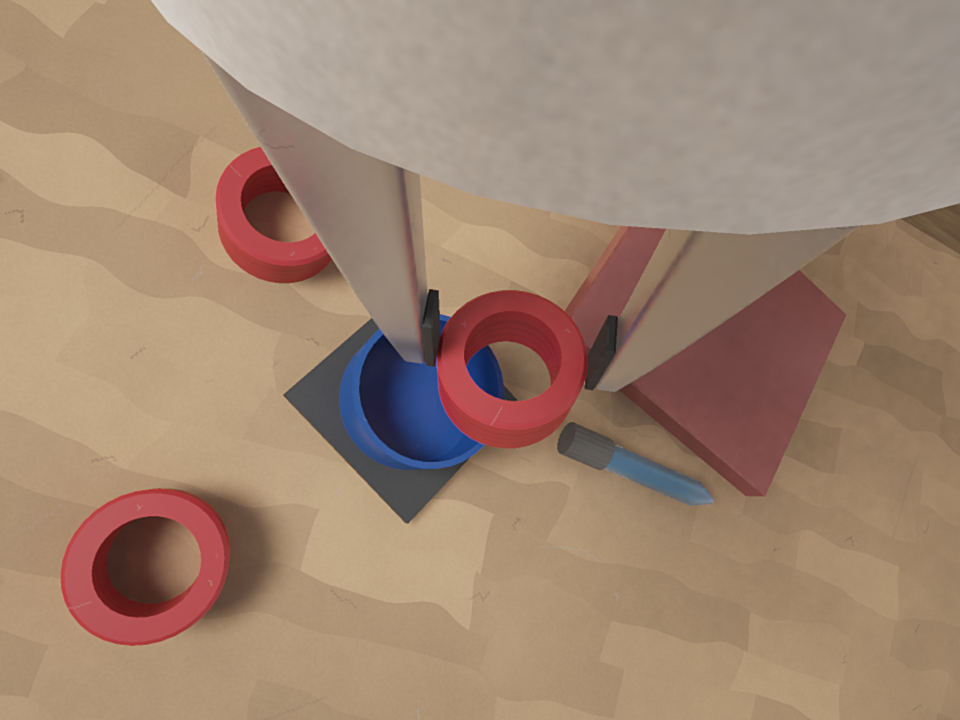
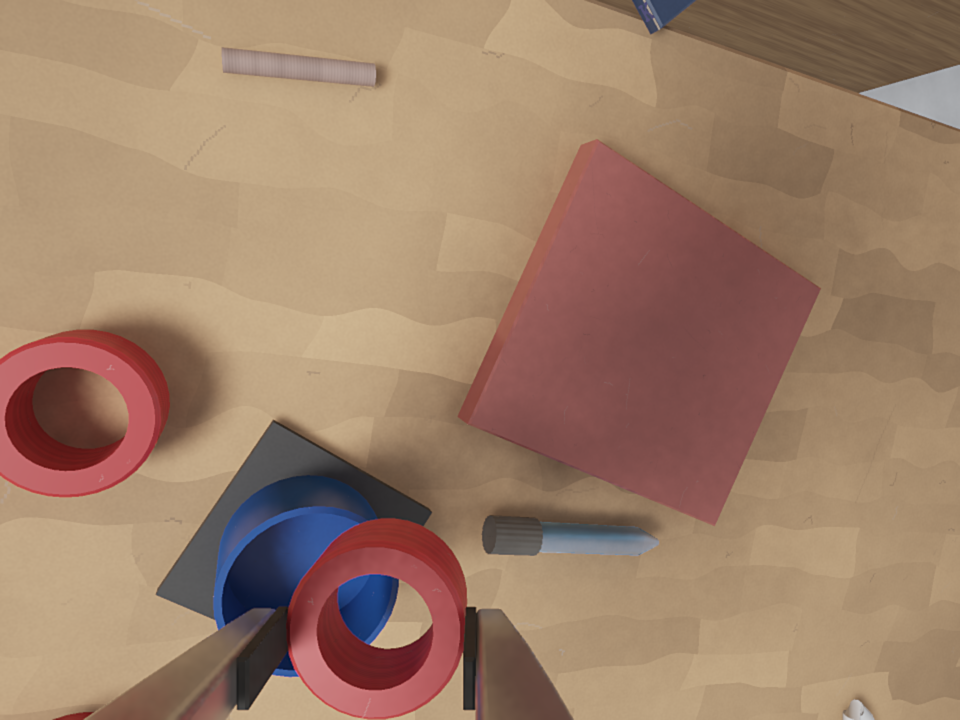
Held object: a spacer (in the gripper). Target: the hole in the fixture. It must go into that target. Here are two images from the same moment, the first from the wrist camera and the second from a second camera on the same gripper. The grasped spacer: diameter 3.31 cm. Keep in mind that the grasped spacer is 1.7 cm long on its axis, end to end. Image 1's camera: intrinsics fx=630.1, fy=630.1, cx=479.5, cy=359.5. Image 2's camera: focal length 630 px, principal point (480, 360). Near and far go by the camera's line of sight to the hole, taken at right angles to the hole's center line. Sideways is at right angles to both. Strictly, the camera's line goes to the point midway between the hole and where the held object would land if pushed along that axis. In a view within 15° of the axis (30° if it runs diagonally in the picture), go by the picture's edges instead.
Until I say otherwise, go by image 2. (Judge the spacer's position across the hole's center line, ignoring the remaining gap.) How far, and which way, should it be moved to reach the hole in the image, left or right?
15.1 mm left
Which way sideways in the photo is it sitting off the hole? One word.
right
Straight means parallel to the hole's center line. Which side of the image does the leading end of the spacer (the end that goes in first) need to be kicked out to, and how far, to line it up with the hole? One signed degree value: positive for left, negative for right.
17.0°
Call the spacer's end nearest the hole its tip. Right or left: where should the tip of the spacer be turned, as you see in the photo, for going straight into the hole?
left
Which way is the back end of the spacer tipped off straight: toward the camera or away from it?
The back end is tipped toward the camera.
